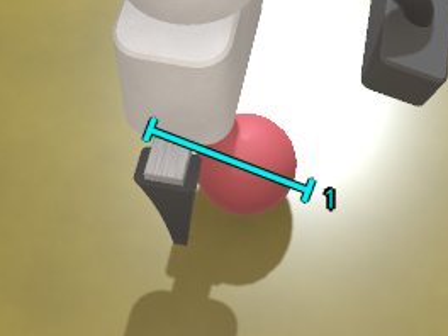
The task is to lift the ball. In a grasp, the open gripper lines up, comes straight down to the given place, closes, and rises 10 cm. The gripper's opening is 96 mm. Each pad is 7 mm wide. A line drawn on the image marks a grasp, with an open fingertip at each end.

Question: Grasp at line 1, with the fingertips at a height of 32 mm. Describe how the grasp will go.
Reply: It's held firmly, and lifts cleanly.
